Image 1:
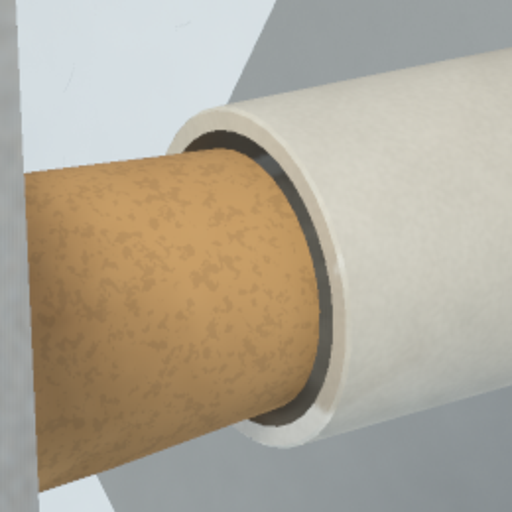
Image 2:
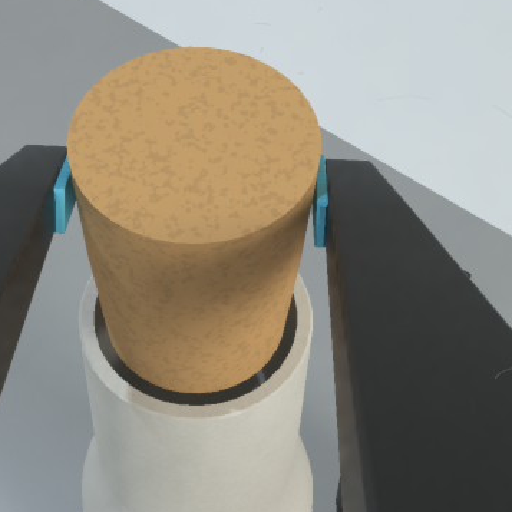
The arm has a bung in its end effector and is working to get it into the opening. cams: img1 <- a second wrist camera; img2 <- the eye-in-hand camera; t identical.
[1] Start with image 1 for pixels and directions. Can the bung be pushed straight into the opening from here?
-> Yes. It's lined up and straight, so guide it straight in.
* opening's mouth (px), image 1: (241, 279)
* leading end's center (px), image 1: (239, 279)
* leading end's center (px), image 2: (195, 313)
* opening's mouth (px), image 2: (195, 313)
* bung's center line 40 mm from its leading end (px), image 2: (194, 159)
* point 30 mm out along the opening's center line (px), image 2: (194, 203)
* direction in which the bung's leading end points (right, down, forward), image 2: [0.03, 0.62, 0.78]
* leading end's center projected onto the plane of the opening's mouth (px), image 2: (195, 313)
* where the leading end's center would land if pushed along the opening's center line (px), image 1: (240, 279)
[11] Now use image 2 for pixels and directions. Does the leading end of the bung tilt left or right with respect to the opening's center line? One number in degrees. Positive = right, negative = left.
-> 0.0
